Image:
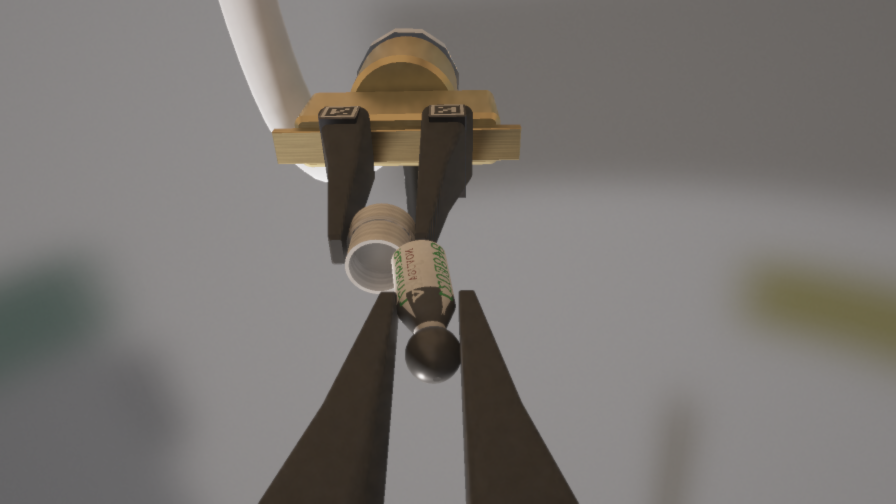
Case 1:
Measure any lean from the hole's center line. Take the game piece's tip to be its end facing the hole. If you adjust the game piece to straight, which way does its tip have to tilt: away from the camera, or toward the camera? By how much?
Away from the camera, 12.5 degrees
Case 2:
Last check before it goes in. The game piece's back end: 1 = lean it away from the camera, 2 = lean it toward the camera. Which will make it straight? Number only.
2
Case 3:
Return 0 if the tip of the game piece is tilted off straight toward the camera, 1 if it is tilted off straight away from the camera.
0
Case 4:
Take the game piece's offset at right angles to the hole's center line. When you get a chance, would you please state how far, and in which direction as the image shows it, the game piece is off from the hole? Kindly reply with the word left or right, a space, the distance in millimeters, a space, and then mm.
right 13 mm
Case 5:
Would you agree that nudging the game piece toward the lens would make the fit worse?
Yes
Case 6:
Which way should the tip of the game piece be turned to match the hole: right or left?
Right
